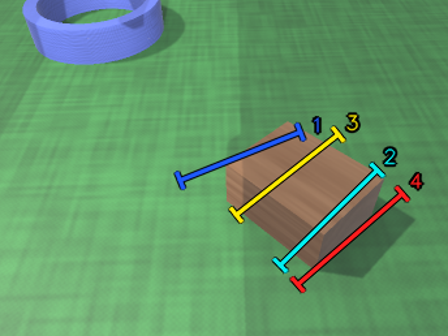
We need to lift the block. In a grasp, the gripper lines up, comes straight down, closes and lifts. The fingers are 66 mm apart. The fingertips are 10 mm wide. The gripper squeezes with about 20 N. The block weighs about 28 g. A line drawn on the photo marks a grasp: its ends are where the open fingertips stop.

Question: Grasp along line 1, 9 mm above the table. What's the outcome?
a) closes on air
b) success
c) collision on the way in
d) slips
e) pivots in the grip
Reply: d
